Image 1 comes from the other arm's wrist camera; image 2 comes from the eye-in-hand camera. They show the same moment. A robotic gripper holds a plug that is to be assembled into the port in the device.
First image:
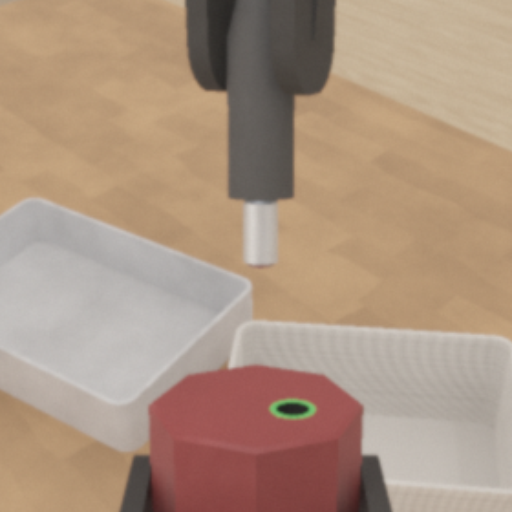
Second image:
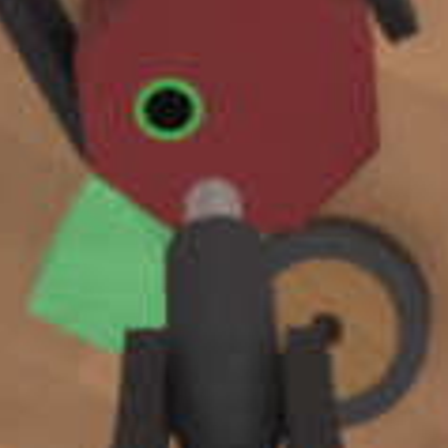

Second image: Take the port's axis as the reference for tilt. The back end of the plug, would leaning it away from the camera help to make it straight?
No
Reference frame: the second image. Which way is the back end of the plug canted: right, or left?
It's canted right.
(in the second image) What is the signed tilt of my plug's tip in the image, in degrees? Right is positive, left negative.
-2°
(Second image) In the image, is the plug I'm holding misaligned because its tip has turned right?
No
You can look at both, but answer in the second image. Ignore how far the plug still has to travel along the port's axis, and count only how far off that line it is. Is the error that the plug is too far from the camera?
No
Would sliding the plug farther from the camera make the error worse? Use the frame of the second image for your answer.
No
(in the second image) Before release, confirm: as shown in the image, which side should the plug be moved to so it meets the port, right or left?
Left
